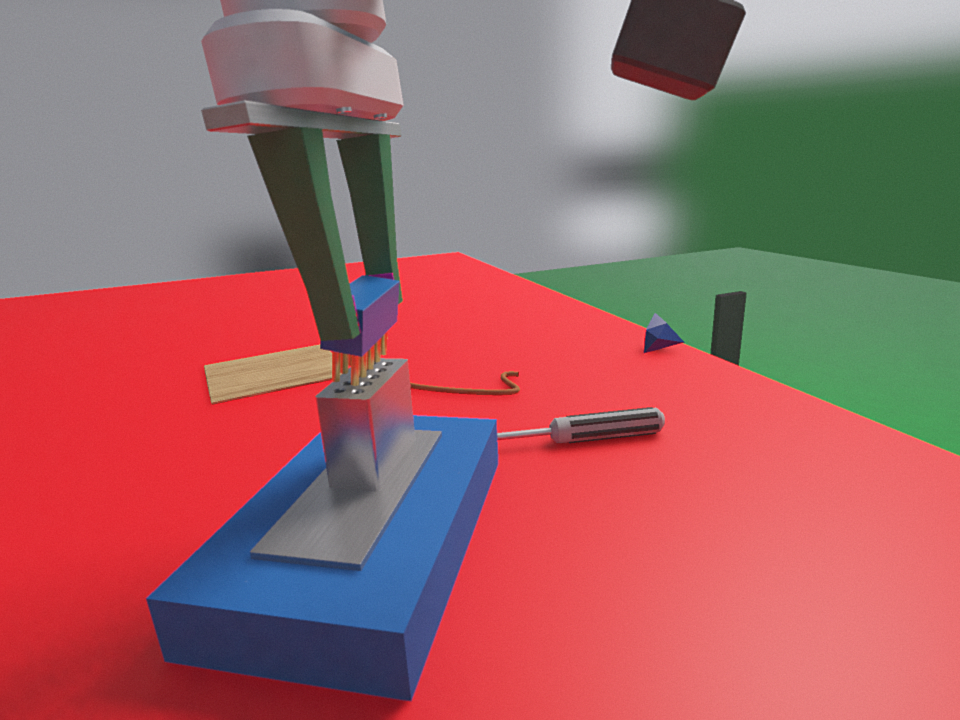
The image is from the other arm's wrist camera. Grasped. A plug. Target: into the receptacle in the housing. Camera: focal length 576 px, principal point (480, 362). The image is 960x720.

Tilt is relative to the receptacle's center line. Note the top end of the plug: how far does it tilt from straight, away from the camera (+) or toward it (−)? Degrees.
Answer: -7°
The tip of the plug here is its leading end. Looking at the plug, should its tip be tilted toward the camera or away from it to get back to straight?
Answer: toward
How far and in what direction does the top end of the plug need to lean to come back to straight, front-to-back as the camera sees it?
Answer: 7° away from the camera
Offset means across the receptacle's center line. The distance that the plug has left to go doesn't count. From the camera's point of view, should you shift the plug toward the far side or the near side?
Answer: The near side
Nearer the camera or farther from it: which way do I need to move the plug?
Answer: Nearer the camera.
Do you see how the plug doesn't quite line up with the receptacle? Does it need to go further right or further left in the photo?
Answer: It needs to go further right.
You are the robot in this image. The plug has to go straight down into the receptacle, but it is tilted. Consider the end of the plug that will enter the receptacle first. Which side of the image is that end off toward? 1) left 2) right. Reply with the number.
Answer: 1
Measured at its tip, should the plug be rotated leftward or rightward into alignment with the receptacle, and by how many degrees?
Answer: Rightward, 7°
